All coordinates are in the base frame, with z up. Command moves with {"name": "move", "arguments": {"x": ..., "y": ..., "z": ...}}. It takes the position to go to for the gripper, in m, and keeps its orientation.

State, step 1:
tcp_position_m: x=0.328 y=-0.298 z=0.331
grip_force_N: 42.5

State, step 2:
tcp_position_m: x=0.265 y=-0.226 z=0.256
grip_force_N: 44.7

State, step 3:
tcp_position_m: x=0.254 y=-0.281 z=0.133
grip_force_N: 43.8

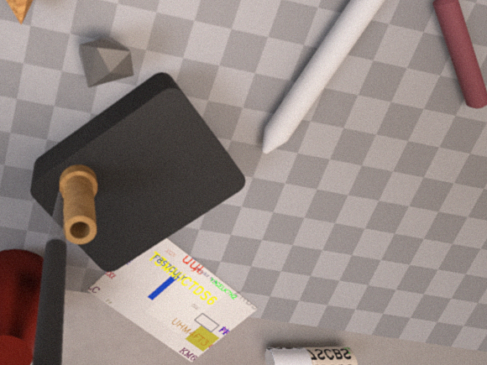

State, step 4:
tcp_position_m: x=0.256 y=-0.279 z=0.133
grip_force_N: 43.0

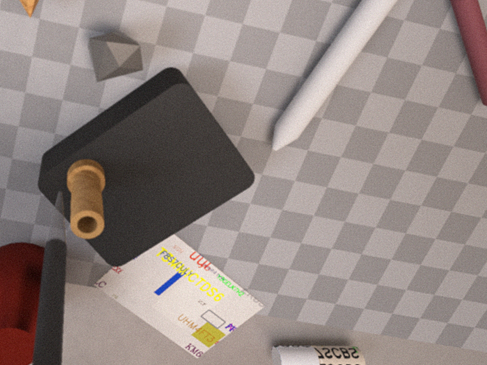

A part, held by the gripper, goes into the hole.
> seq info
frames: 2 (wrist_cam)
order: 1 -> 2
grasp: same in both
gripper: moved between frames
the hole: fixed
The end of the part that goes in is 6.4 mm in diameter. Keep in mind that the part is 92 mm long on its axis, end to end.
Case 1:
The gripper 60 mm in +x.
{"name": "move", "arguments": {"x": 0.316, "y": -0.279, "z": 0.133}}
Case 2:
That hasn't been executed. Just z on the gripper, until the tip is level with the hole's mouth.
{"name": "move", "arguments": {"x": 0.256, "y": -0.279, "z": 0.132}}
